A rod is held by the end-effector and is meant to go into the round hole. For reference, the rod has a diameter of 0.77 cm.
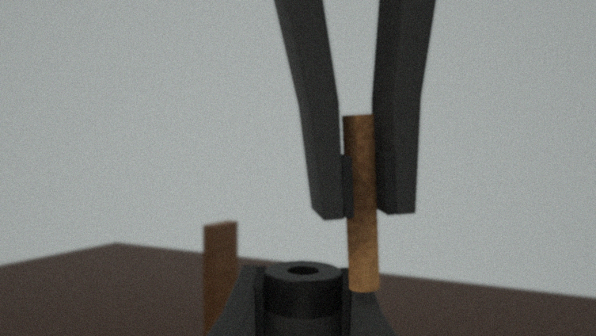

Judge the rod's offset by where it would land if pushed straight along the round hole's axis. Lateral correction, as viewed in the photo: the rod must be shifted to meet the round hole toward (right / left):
Left
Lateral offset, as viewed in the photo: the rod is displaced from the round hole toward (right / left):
Right
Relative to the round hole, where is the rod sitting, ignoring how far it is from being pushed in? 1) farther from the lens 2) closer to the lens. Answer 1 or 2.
2
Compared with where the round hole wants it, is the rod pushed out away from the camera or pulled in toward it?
Pulled in
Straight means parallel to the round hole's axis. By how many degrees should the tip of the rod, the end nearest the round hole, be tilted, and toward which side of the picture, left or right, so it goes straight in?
4° to the left
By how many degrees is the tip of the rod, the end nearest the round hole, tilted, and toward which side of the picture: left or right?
4° to the right
